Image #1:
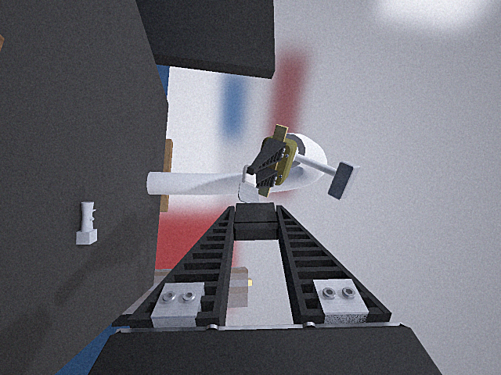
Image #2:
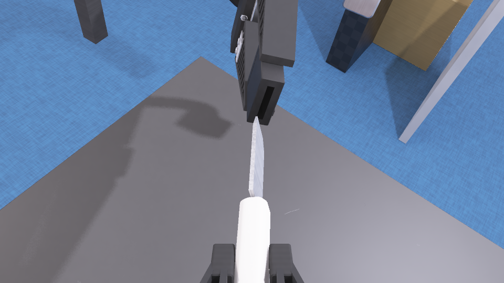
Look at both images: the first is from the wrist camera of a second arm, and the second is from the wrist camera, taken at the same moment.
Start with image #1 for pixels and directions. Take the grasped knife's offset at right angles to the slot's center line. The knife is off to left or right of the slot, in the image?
Left
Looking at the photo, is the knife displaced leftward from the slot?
Yes
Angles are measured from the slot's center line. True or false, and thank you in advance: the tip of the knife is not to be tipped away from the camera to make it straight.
False
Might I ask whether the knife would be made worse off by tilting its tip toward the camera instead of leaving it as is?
Yes
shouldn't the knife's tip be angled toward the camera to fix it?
no
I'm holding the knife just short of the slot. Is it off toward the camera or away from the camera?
It's off away from the camera.
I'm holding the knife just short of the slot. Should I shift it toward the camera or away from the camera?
I should shift it toward the camera.
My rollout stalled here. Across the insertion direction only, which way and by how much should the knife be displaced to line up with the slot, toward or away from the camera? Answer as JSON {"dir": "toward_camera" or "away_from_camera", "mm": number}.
{"dir": "toward_camera", "mm": 2}
